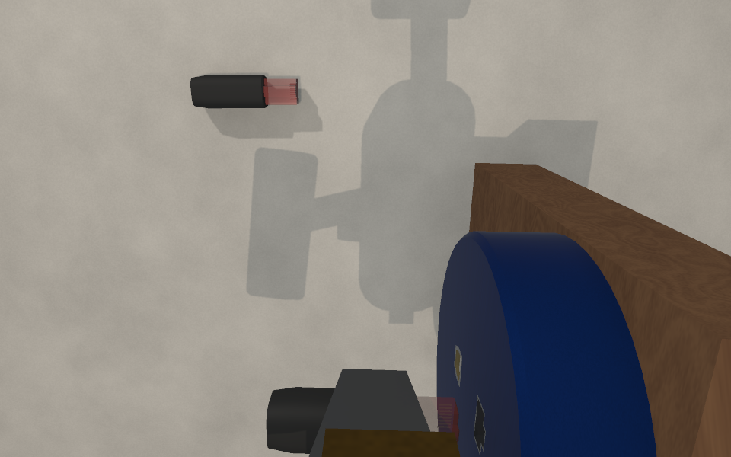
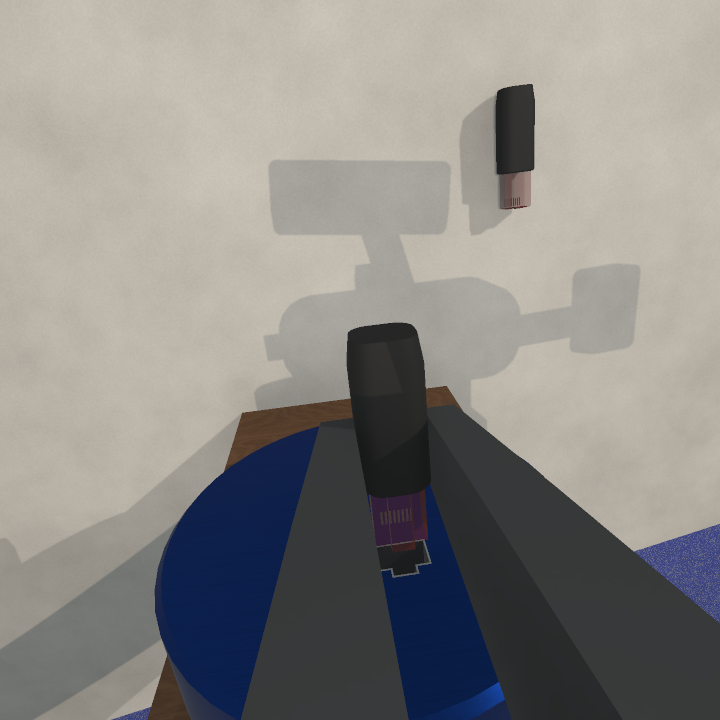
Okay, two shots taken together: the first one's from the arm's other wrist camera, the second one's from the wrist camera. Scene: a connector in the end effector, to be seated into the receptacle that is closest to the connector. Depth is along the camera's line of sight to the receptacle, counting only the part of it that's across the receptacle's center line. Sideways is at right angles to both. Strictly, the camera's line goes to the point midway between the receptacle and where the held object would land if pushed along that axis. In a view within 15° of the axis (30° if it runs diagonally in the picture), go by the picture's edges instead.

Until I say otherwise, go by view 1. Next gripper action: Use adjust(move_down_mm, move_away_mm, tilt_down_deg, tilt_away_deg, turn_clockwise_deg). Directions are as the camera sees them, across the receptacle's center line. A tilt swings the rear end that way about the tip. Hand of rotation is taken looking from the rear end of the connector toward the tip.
adjust(0.1, 0.1, 1, -1, 0)
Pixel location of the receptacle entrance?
(479, 425)
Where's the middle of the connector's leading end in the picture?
(455, 424)
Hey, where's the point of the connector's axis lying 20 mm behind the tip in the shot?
(378, 422)
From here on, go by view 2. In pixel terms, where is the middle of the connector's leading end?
(399, 534)
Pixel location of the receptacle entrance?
(401, 555)
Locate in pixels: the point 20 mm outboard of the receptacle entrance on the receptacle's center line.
(395, 483)
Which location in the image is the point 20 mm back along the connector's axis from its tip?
(393, 458)
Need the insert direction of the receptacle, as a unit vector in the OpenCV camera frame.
[0.10, 0.93, 0.36]
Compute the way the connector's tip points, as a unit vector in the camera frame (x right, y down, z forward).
[0.10, 0.94, 0.34]
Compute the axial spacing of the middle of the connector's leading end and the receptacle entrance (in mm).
6.2 mm
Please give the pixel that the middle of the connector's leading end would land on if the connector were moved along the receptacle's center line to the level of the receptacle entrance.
(401, 555)
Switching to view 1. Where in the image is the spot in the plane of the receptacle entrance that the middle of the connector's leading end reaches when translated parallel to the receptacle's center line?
(479, 424)
